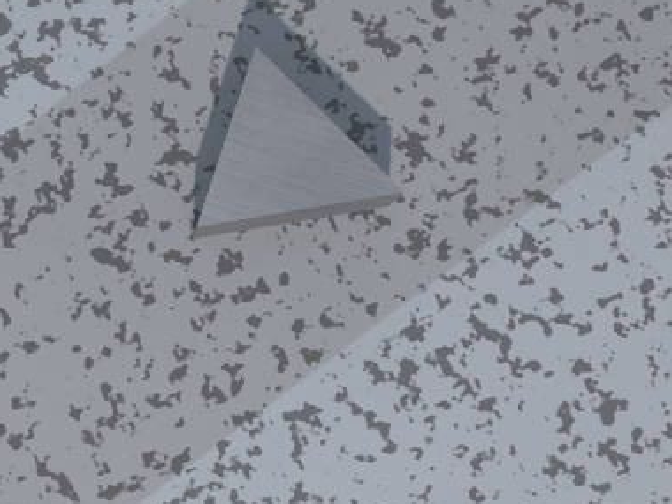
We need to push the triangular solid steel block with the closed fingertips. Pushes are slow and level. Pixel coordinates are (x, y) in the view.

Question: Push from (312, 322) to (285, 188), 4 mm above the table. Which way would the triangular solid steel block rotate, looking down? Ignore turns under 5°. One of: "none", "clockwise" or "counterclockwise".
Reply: none
